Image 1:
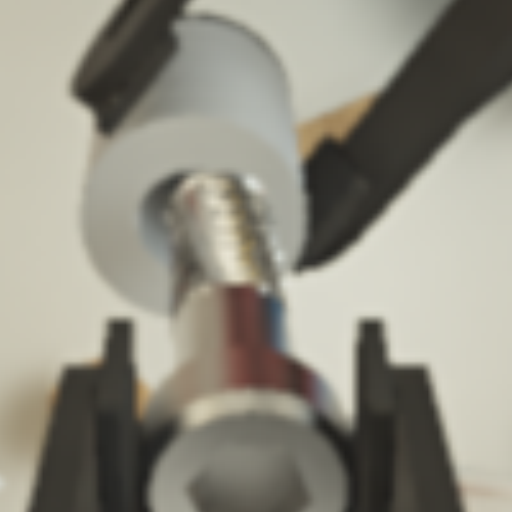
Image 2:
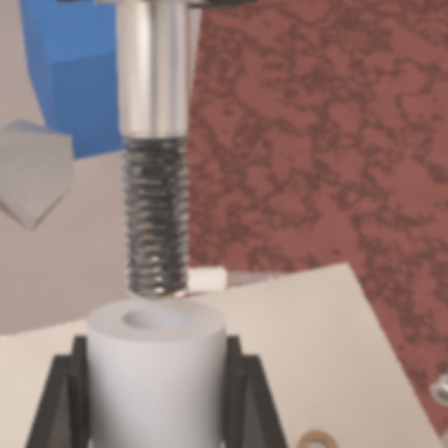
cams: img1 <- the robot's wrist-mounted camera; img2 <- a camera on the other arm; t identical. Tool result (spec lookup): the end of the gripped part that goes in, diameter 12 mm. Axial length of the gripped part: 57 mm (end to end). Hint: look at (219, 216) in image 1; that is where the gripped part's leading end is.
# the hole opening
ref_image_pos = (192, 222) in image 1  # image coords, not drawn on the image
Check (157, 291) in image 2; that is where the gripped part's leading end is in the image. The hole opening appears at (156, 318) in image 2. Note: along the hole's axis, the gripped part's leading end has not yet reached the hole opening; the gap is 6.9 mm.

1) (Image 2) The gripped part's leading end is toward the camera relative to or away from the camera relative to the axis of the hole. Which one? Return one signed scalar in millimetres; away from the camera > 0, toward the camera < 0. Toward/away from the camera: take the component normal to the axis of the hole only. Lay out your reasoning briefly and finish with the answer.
Image 2: tip at (157, 291), hole at (156, 318)
Image 1: tip at (219, 216), hole at (192, 222)
Let g be the gap along the axis, d the offset away from image 2's camera, and s the offset to the right in image 2
s ≈ 0.1 mm
In image 2 it looks 4.9 mm out along the axis: 0.95 g + 0.32 d = 4.9
In image 1 it looks 3.0 mm across the axis (right is positive): -0.61 d - 0.79 s = 3.0
Solving: g = 6.9 mm, d = -5.0 mm
Final answer: -5.0

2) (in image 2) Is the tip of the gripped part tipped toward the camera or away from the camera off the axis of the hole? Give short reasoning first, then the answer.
If it were straight, the gripped part would be seen about 74° from end-on
It's seen about 71° from end-on
Its back end leans 74 - 71 = 3° toward the camera, so its tip points away from the camera
Final answer: away

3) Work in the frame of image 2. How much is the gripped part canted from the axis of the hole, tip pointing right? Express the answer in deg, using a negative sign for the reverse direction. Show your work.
Tip at (157, 291)
30 mm back along its center line: (154, 121)
If it were straight, that would be at (157, 120)
The difference has a component of 2.6 px left
At about 5.95 px/mm, that's 2.6 / 5.95 = 0.4 mm
Its back end leans asin(0.4 / 30) = 1° that way, so its tip points right
Final answer: 1

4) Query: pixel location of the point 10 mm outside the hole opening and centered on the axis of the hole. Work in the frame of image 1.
(191, 259)

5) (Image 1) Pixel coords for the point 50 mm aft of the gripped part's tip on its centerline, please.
(244, 450)

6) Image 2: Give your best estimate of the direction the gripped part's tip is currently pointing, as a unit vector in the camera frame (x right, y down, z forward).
[0.01, 0.94, 0.35]

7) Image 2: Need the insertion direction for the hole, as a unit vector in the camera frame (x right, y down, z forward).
[0.00, 0.95, 0.32]

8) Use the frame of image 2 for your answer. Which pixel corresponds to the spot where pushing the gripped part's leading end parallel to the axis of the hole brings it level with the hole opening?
(157, 327)

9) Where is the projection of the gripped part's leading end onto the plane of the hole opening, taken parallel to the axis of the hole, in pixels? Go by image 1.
(219, 191)

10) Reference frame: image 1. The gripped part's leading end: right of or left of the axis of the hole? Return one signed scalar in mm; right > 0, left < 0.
3.1

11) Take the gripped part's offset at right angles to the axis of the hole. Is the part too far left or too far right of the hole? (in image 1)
right
